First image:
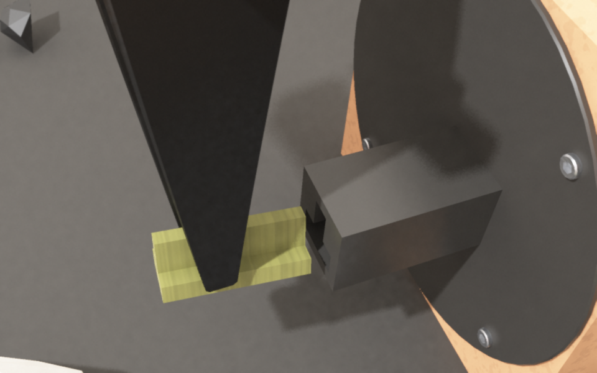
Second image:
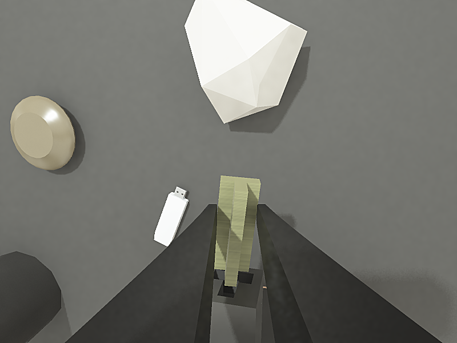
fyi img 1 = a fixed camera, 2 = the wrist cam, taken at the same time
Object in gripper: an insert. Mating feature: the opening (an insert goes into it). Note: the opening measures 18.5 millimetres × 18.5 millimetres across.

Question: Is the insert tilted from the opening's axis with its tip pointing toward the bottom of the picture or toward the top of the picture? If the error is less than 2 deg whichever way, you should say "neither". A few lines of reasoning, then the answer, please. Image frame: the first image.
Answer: Tip at x=302, y=233
30 mm back along its center line: x=199, y=253
If it were straight, that would be at x=202, y=263
The difference has a component of 10.4 px toward the top of the picture
At about 3.63 px/mm, that's 10.4 / 3.63 = 2.9 mm
Its tail end leans asin(2.9 / 30) = 6° that way, so its tip points toward the bottom of the picture
Final answer: Down
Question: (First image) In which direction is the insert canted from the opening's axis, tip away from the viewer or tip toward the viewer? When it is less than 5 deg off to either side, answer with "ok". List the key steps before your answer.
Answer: Tip at x=302, y=233
30 mm back along its center line: x=199, y=253
If it were straight, that would be at x=202, y=263
The difference has a component of 0.6 px away from the viewer
At about 0.51 px/mm, that's 0.6 / 0.51 = 1.2 mm
Its tail end leans asin(1.2 / 30) = 2° that way, so its tip points toward the viewer
Final answer: ok
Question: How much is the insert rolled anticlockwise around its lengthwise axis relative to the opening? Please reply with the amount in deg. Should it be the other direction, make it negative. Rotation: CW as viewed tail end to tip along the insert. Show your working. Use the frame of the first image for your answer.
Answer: Across its tip, its midline runs from x=302, y=254 to x=303, y=211
Matched to the opening, that would run from x=300, y=250 to x=305, y=216
So it's rolled about 13° anticlockwise
Final answer: 13
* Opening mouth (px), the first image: x=318, y=229
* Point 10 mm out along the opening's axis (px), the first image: x=286, y=238
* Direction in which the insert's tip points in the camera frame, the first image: [0.96, -0.17, 0.23]
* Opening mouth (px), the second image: x=230, y=283
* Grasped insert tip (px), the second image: x=230, y=273
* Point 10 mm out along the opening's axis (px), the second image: x=230, y=263
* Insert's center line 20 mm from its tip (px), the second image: x=235, y=233
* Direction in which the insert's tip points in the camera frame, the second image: [-0.10, 0.95, 0.30]
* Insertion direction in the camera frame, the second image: [0.00, 0.97, 0.26]
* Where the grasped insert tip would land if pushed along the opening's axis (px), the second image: x=230, y=283
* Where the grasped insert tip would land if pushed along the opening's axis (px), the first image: x=318, y=229
